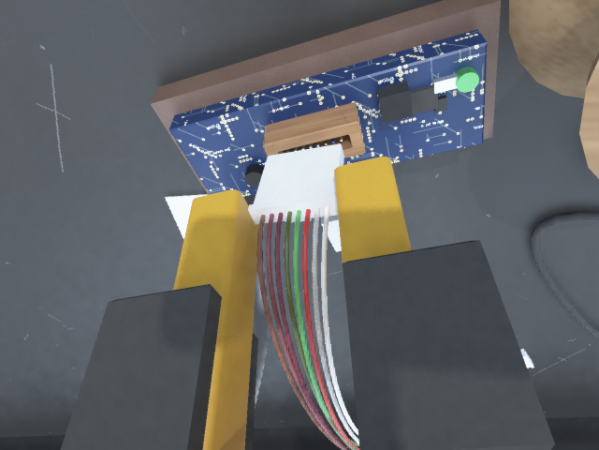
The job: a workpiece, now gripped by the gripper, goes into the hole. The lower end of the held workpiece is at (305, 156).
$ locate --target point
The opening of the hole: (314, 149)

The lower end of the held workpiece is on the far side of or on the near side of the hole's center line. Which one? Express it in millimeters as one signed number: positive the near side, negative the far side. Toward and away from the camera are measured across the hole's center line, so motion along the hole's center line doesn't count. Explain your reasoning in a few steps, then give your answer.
Leading end at (305, 156), hole at (314, 149)
Gap along the axis ≈ 6.0 mm
Pushed straight in, it lands at (305, 144)
Its miss has a component of 6.0 px to the near side
Scale that way ≈ 2.6 px/mm
Offset = 6.0 / 2.6 = 2.3 mm
Final answer: 2.3
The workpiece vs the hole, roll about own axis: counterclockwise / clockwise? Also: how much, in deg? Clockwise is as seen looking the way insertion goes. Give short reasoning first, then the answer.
Across its leading end, its midline runs from (269, 161) to (342, 150)
Matched to the hole, that would run from (270, 162) to (342, 149)
So it's rolled about 1° clockwise
Final answer: clockwise, 1°
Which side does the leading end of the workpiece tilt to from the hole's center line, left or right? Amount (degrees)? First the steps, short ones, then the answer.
Leading end at (305, 156)
20 mm back along its center line: (296, 200)
If it were straight, that would be at (305, 202)
The difference has a component of 8.9 px left
At about 3.73 px/mm, that's 8.9 / 3.73 = 2.4 mm
Its back end leans asin(2.4 / 20) = 7° that way, so its leading end points right
Final answer: right, 7°
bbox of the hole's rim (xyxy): [276, 134, 352, 164]
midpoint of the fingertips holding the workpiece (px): (293, 198)
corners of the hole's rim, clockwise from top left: (276, 151), (349, 134), (352, 147), (282, 164)
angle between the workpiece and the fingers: 9°
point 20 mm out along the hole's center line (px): (315, 193)
